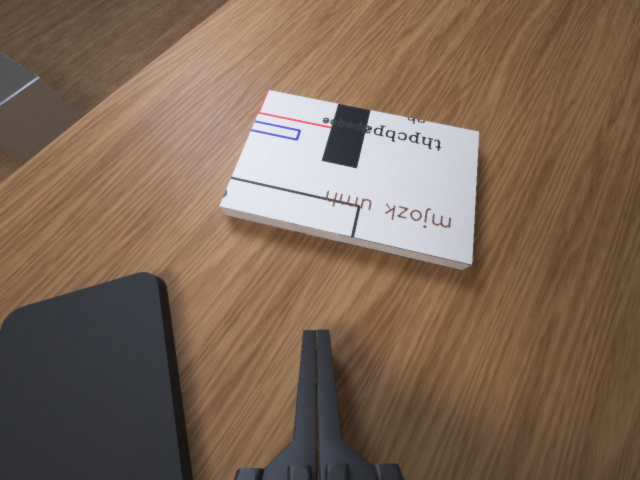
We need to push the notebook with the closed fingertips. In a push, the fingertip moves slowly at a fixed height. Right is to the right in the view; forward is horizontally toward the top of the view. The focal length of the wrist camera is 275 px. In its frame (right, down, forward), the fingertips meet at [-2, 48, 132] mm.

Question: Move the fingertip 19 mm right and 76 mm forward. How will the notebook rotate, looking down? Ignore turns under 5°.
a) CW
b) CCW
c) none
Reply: c

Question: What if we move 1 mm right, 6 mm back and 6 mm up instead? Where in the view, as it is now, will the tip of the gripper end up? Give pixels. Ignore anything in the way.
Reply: [318, 354]

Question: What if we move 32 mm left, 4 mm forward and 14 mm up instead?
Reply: [244, 330]

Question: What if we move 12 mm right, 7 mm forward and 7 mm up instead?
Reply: [341, 324]

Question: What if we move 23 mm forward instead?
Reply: [316, 292]

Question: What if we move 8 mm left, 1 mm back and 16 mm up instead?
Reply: [297, 342]
